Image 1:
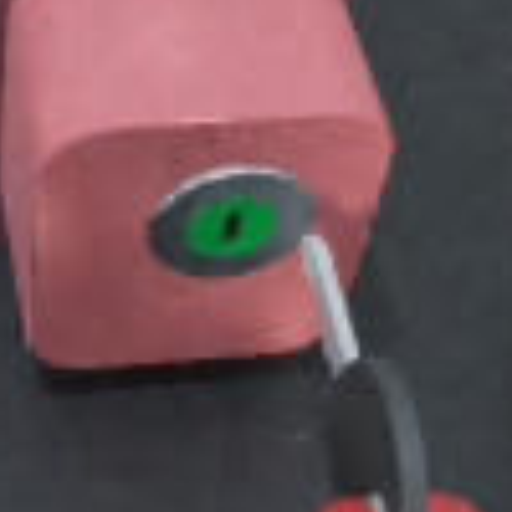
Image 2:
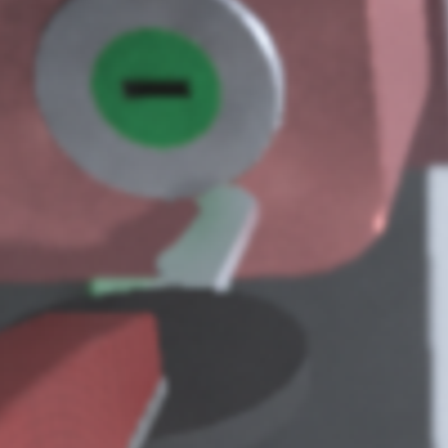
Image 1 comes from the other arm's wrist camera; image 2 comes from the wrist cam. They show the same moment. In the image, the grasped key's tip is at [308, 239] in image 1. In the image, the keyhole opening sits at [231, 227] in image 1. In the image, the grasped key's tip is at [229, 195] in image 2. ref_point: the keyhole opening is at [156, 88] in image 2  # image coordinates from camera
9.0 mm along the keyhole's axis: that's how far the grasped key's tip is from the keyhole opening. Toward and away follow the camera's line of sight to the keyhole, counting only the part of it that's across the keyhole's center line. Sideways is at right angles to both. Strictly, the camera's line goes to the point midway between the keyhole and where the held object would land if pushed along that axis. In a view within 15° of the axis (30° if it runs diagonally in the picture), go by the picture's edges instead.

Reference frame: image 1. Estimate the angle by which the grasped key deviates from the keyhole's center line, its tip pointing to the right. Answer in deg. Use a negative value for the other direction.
1

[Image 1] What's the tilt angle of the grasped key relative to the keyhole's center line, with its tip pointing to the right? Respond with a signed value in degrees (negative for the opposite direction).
1

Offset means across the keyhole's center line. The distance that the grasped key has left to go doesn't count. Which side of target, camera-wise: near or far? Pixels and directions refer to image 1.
Near.

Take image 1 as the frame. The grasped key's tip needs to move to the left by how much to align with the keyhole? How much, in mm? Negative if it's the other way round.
9

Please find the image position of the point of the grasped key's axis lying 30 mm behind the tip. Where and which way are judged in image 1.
[366, 440]

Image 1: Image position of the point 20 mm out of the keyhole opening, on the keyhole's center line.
[265, 349]

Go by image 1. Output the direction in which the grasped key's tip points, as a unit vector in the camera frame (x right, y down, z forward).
[-0.10, -0.75, 0.66]

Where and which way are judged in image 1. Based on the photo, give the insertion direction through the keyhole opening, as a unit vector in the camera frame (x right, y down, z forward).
[-0.11, -0.75, 0.66]

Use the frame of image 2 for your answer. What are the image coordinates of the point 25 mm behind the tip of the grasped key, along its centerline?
[165, 321]

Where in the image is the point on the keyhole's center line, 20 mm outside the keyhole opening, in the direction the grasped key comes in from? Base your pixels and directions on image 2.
[101, 177]

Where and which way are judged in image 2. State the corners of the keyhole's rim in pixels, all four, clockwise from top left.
[120, 79], [189, 77], [192, 98], [123, 100]

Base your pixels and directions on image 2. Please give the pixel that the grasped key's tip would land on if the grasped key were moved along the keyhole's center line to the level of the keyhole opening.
[248, 155]

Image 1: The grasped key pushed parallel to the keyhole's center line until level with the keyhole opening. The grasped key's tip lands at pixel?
[291, 185]
